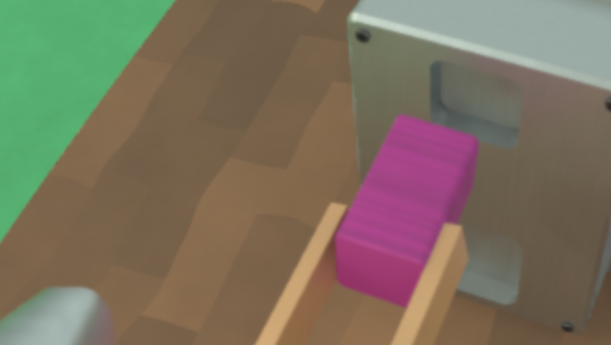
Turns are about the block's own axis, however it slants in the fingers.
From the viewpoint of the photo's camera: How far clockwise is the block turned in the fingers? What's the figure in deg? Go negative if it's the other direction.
13
